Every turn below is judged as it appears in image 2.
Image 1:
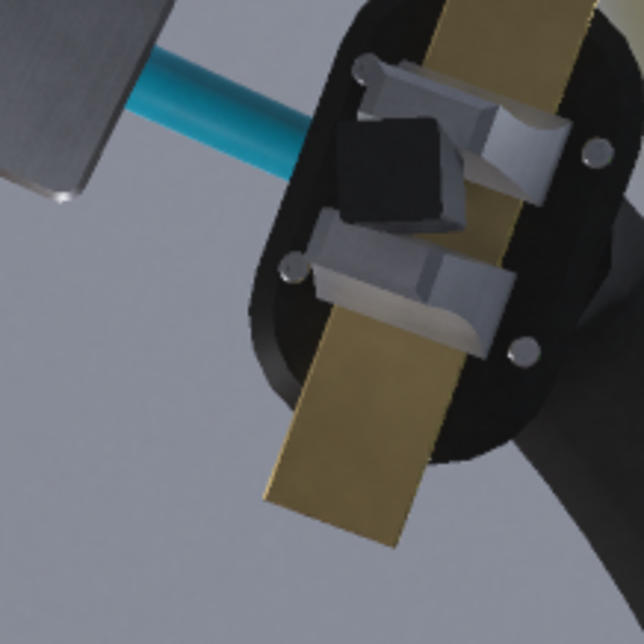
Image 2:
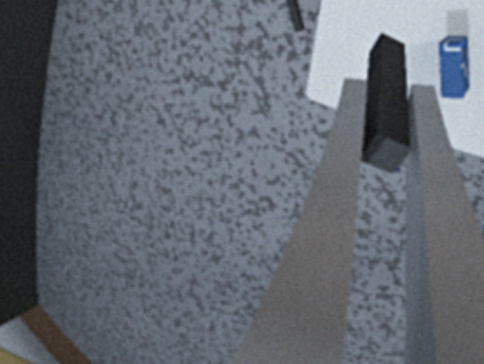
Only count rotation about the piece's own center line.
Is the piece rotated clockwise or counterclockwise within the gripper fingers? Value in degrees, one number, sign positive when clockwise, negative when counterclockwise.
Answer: 23
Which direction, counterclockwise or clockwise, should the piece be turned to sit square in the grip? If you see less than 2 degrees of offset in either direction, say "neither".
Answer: Counterclockwise
